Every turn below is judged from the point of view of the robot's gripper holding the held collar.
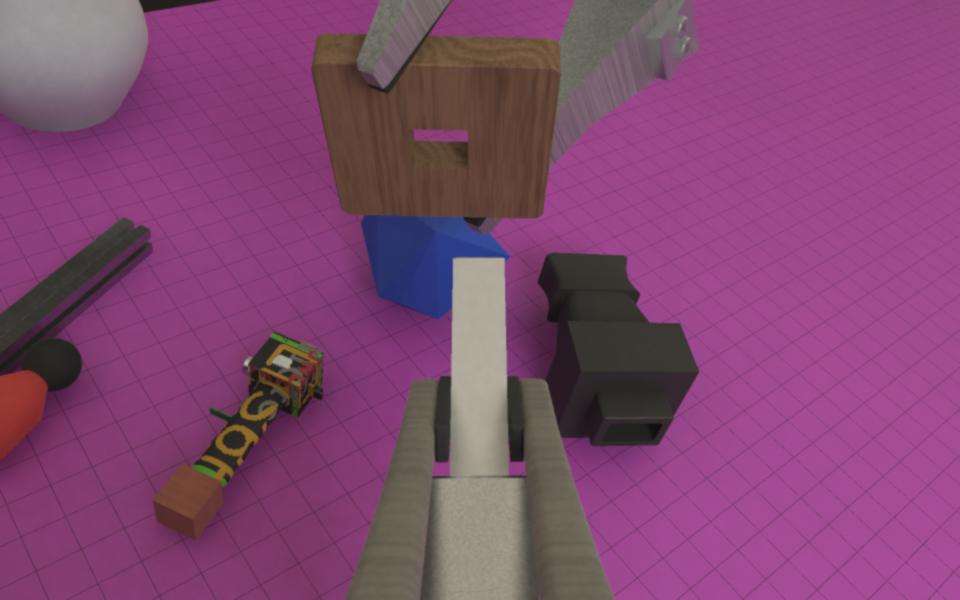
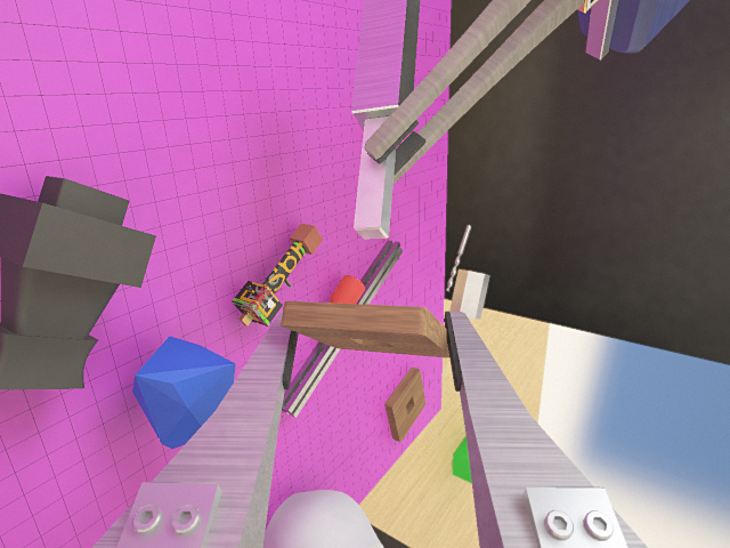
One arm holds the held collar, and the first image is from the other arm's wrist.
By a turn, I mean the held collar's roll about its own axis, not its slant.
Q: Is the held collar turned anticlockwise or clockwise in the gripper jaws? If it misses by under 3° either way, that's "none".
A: anticlockwise

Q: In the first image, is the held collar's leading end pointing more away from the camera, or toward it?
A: toward
